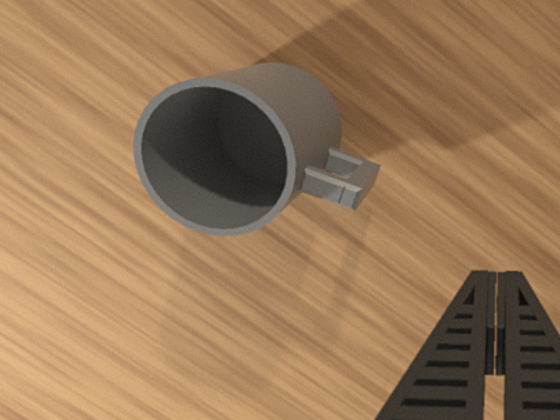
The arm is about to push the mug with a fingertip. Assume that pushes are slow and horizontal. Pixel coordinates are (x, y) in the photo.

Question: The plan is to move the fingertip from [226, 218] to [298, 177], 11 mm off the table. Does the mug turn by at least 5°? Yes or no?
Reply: Yes
